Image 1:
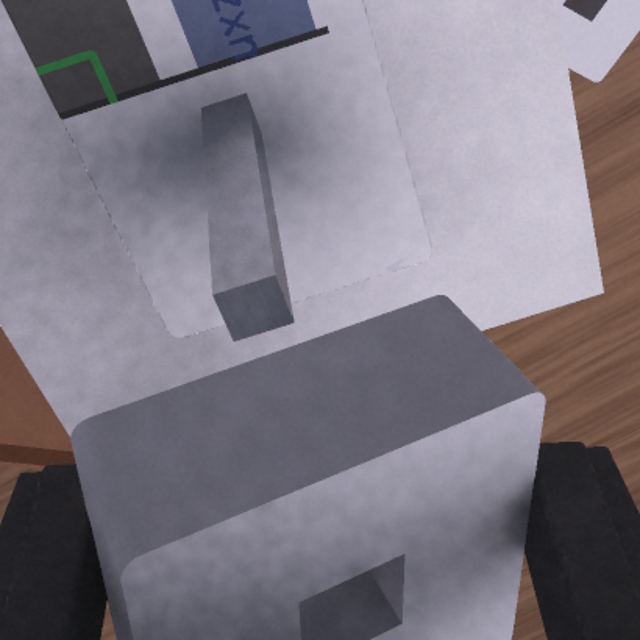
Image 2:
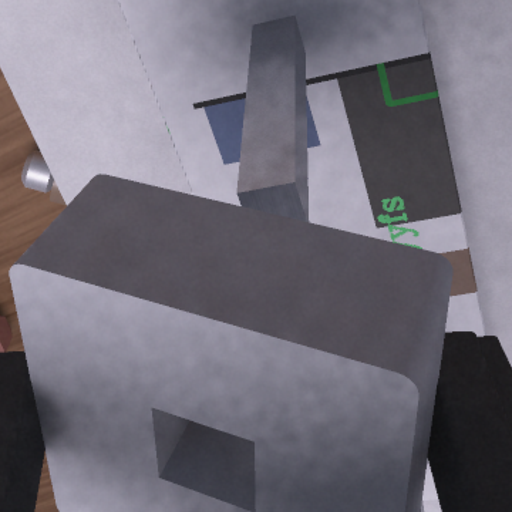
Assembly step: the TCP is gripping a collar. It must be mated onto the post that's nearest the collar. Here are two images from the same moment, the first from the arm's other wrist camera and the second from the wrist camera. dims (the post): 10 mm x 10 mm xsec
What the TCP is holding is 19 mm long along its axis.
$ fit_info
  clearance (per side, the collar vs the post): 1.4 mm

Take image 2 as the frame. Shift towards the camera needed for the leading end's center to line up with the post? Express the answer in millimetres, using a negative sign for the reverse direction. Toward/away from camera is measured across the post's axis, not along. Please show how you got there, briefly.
Image 2: leading end at (260, 347), post at (273, 210)
Image 1: leading end at (282, 491), post at (254, 309)
Let g be the gap along the axis, d the offset away from image 2's camera, and s the offset to the right in image 2
s ≈ -1.1 mm
In image 2 it looks 18.4 mm out along the axis: 0.63 g + 0.78 d = 18.4
In image 1 it looks 23.0 mm out along the axis: 0.63 g - 0.77 d - 0.05 s = 23.0
Solving: g = 32.8 mm, d = -2.9 mm
Answer: -2.9

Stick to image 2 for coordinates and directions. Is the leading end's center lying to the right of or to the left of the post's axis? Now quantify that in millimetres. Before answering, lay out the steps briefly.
Leading end at (260, 347), post at (273, 210)
Gap along the axis ≈ 32.8 mm
Pushed straight on, it lands at (267, 196)
Its miss has a component of 6.4 px to the left
Scale that way ≈ 5.94 px/mm
Offset = 6.4 / 5.94 = 1.1 mm
Answer: left, 1.1 mm

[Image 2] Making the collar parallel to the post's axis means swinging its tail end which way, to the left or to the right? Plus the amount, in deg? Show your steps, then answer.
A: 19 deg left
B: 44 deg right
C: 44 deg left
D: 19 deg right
Leading end at (260, 347)
10 mm back along its center line: (232, 403)
If it were straight, that would be at (257, 408)
The difference has a component of 25.6 px to the left
At about 7.96 px/mm, that's 25.6 / 7.96 = 3.2 mm
Its tail end leans asin(3.2 / 10) = 19° that way, so its leading end points to the right
Answer: D

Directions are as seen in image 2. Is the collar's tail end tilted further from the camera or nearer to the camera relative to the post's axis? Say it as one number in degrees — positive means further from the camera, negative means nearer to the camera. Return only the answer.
0

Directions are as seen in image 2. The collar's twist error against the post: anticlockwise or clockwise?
The twist error is clockwise.

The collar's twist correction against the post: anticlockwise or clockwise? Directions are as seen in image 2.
The twist correction is anticlockwise.
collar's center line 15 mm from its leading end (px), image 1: (337, 586)
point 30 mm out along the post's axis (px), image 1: (271, 458)
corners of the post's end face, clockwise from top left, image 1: (212, 294), (275, 274), (294, 322), (233, 342)
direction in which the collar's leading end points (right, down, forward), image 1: [-0.44, -0.46, 0.77]
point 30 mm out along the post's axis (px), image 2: (268, 347)
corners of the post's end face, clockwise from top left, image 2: (236, 193), (294, 182), (309, 227), (252, 238)
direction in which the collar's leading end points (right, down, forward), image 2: [0.39, -0.47, 0.79]
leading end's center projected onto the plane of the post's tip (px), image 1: (261, 323)

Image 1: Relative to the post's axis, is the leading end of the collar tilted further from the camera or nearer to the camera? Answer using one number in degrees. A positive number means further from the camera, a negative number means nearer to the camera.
-1
